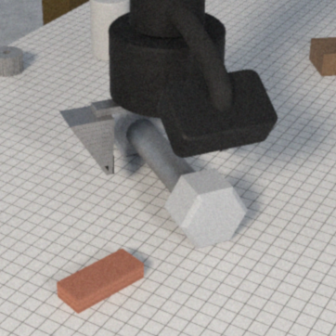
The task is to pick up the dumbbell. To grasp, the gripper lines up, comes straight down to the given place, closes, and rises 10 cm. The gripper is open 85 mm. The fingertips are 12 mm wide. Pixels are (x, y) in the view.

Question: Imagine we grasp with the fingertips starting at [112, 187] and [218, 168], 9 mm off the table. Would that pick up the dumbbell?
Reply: Yes
